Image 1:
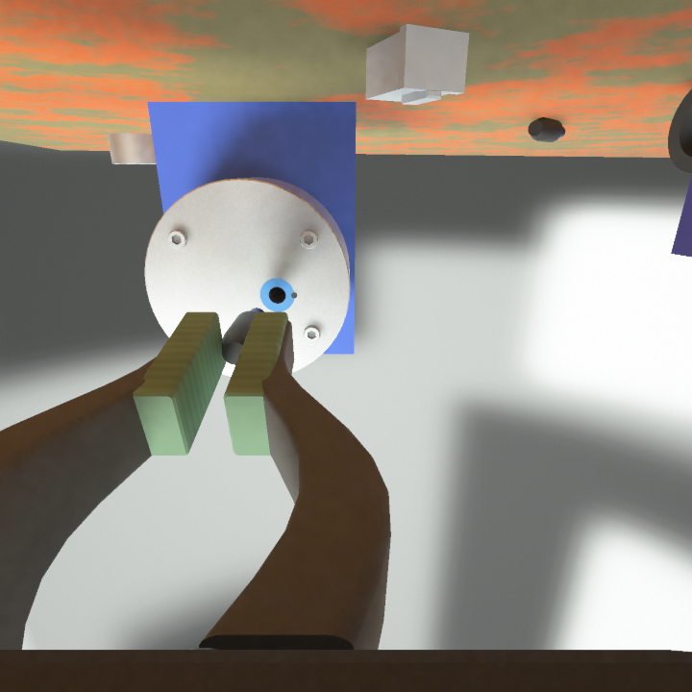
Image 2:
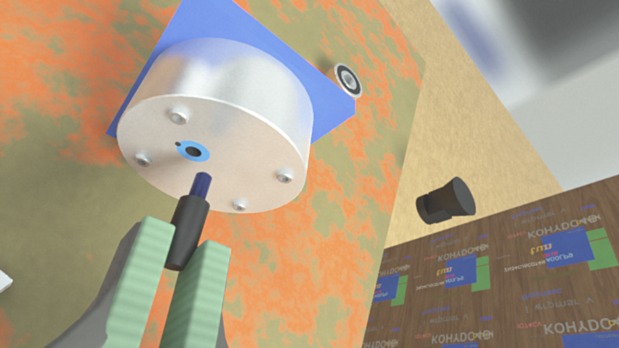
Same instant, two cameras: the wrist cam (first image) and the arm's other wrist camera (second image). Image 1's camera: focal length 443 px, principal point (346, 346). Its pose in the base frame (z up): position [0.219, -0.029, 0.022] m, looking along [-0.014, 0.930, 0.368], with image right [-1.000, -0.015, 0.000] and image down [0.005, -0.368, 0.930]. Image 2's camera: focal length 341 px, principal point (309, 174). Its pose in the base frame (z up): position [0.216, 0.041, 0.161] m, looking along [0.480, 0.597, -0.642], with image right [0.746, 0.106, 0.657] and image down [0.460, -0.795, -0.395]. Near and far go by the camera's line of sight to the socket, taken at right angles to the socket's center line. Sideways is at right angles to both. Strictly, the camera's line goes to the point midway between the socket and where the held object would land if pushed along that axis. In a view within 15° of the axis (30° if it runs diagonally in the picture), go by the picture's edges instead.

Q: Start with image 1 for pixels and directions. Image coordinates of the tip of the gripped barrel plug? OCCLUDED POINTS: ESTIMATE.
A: (257, 315)

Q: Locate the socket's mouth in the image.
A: (277, 295)

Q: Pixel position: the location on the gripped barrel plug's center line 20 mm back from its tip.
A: (244, 337)

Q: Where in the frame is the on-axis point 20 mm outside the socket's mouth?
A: (267, 313)

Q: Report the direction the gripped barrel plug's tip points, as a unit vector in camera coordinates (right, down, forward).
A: [0.00, -0.37, 0.93]

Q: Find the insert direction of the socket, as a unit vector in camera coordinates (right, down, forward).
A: [0.00, -0.37, 0.93]

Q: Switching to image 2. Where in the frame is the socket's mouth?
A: (193, 151)

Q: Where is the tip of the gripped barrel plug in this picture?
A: (204, 175)

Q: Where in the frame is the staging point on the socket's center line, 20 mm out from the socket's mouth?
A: (174, 200)

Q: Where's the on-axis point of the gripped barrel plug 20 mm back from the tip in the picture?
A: (185, 228)

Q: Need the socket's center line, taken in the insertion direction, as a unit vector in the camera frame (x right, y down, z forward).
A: [0.10, -0.80, 0.59]

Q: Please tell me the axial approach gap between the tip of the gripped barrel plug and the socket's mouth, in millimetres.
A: 9.3 mm

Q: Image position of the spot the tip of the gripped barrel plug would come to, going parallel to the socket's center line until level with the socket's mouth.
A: (212, 153)

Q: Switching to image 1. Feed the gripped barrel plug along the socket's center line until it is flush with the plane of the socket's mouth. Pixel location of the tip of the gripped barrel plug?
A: (262, 306)

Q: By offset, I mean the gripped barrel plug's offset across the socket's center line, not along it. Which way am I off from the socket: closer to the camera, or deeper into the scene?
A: Deeper into the scene.

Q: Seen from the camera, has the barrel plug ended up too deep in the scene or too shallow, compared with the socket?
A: Too deep

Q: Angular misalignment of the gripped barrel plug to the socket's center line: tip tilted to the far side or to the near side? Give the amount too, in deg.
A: 0°
